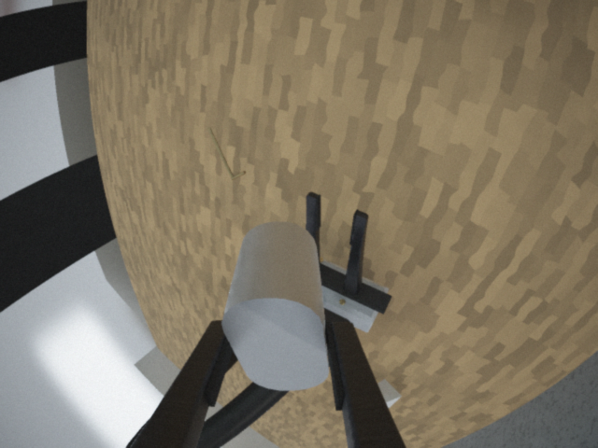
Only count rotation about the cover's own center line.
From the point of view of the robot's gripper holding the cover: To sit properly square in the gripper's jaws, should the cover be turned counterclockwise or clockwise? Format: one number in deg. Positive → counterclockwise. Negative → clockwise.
-8

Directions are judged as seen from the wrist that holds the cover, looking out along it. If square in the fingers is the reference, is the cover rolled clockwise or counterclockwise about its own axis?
counterclockwise

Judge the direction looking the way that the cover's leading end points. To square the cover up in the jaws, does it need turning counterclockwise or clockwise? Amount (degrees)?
clockwise, 8 deg
